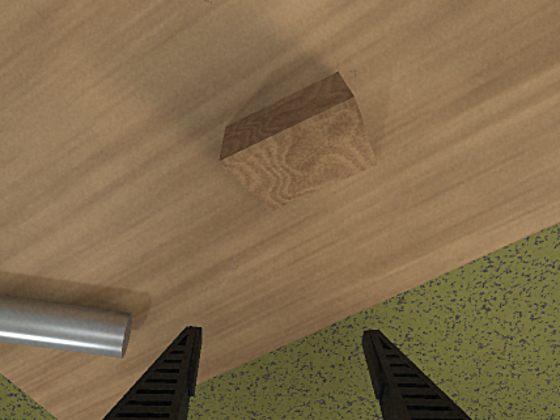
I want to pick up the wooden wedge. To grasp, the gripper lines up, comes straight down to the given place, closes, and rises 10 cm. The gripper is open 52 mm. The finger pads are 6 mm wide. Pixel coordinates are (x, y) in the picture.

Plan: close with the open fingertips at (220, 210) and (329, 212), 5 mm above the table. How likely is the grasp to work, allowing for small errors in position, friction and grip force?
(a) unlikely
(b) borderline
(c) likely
a
